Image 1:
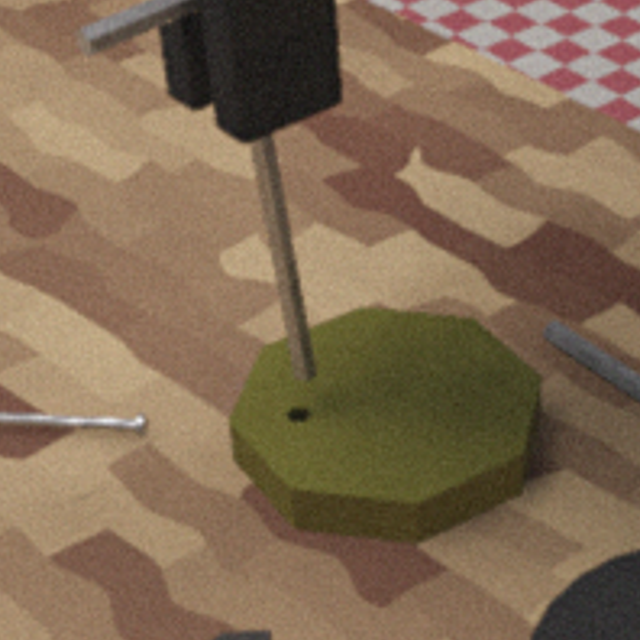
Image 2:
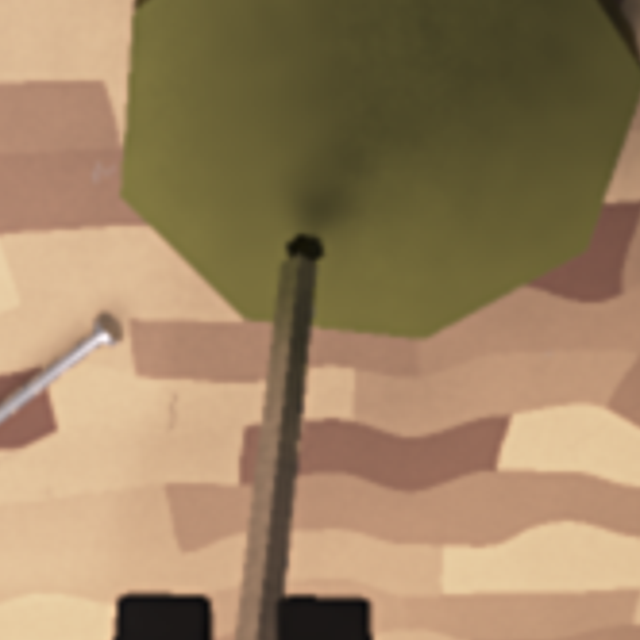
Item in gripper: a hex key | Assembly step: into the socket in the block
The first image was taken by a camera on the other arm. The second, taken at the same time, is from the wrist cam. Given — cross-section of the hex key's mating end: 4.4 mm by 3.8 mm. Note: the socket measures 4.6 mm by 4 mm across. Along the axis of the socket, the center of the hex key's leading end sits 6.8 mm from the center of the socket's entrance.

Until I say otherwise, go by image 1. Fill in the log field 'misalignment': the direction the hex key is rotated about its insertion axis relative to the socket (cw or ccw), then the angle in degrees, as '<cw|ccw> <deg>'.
cw 15
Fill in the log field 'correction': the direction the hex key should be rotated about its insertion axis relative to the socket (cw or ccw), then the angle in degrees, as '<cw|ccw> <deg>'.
ccw 15
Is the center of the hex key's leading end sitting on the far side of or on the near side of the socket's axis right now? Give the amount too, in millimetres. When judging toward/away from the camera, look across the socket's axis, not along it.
2.0 mm to the far side
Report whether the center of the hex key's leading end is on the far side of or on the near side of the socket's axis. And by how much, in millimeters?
2.0 mm to the far side
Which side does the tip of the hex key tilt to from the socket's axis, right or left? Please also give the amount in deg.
4 deg right
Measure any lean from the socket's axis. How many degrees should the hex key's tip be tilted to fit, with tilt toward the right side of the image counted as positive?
-4°
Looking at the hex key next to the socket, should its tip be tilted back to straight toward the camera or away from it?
Its tip should be tilted back away from the camera.
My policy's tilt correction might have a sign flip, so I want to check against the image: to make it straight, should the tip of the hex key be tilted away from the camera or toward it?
The tip should be tilted away from the camera.
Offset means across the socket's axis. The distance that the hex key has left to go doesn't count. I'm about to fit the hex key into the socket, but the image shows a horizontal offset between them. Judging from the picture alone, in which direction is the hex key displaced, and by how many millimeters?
Right, 1.7 mm.
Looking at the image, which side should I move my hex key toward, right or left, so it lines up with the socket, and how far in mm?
Left, 1.7 mm
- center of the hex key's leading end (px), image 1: (305, 375)
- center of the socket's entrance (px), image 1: (299, 414)
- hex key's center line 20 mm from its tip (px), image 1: (287, 275)
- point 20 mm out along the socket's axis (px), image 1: (290, 319)
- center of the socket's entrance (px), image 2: (305, 250)
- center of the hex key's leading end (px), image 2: (299, 269)
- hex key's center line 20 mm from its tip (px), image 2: (284, 406)
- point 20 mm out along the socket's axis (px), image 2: (305, 373)
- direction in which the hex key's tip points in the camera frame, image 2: [0.08, -0.79, 0.61]
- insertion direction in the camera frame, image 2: [0.01, -0.77, 0.64]
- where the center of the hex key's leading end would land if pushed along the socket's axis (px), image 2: (299, 230)
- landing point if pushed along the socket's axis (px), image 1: (308, 406)
